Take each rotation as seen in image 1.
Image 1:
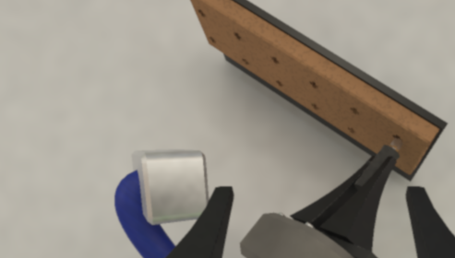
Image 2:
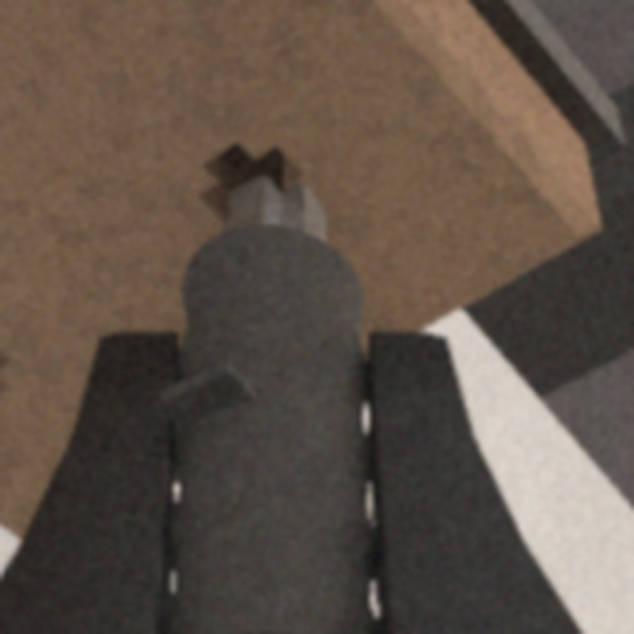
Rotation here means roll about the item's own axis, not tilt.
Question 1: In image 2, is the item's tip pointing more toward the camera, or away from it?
away
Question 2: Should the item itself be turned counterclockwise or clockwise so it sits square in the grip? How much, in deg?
clockwise, 32 deg
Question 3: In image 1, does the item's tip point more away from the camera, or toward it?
away
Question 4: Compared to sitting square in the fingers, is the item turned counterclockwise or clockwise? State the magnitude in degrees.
counterclockwise, 32 deg
